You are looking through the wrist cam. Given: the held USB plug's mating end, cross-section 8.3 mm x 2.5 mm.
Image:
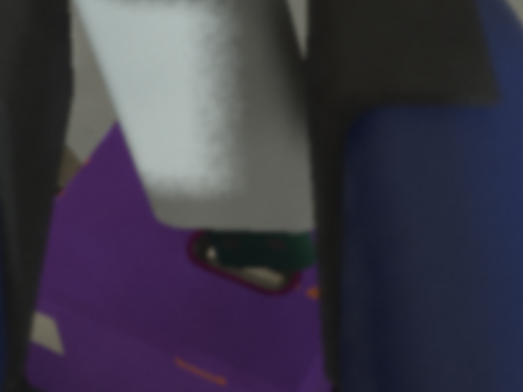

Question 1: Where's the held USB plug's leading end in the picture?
(266,258)
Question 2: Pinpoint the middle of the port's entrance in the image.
(243,259)
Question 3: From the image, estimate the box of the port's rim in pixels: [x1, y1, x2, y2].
[193, 231, 294, 288]
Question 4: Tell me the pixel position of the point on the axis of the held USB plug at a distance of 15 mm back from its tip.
(222,124)
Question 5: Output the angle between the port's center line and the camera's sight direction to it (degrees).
37
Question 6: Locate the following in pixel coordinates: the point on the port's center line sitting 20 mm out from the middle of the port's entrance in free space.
(216,90)
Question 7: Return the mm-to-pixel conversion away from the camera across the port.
10.2
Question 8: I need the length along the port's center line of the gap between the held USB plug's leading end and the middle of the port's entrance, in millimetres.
3.4
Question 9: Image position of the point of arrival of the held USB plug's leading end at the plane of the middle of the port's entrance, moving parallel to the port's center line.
(270,285)
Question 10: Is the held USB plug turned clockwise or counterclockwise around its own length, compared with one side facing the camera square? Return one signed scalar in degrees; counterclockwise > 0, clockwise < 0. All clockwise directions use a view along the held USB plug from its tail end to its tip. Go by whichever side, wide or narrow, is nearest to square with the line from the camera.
-27
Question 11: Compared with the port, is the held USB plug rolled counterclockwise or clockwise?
Counterclockwise
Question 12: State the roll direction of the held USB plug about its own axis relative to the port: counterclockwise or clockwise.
Counterclockwise
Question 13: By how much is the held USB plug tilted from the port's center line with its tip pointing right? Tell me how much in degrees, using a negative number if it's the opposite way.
7
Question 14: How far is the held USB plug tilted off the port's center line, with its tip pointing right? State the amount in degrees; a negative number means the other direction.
7
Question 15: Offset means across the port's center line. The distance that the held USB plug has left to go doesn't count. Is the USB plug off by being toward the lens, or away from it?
Toward the lens, 2.9 mm.
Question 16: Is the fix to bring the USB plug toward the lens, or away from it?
Away from the lens, 2.9 mm.
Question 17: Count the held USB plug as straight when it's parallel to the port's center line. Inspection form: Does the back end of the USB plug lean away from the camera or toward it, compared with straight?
The back end leans 4° away from the camera.
